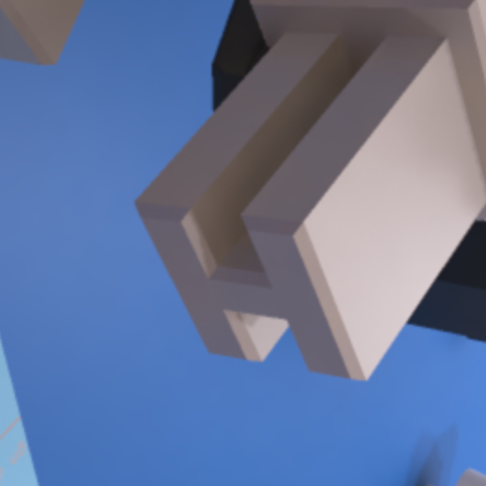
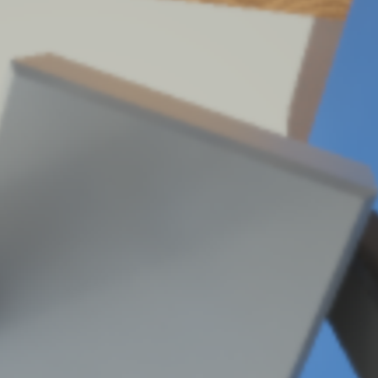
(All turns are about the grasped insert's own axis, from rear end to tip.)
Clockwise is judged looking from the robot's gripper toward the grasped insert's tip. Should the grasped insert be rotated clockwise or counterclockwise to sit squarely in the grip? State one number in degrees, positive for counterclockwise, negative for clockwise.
19

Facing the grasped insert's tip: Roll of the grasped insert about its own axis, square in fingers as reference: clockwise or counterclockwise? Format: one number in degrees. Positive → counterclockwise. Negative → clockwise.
19

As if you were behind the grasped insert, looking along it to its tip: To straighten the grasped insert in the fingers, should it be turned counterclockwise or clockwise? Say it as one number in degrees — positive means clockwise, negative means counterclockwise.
-19

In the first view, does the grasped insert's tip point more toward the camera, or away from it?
toward

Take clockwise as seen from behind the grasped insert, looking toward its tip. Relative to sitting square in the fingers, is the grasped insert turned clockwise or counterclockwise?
clockwise
